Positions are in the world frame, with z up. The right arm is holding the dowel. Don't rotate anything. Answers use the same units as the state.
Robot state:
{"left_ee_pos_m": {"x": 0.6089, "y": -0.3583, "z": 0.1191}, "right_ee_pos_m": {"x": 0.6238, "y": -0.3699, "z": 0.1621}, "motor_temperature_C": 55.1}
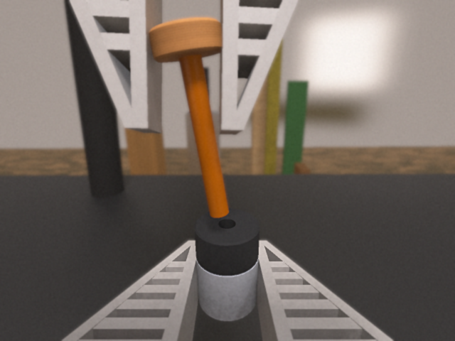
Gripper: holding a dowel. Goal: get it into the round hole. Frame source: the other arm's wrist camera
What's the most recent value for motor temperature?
55.1 C

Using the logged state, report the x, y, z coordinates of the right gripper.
{"x": 0.6238, "y": -0.3699, "z": 0.1621}

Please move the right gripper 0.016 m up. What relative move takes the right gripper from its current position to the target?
{"x": 0.0000, "y": 0.0000, "z": 0.0160}
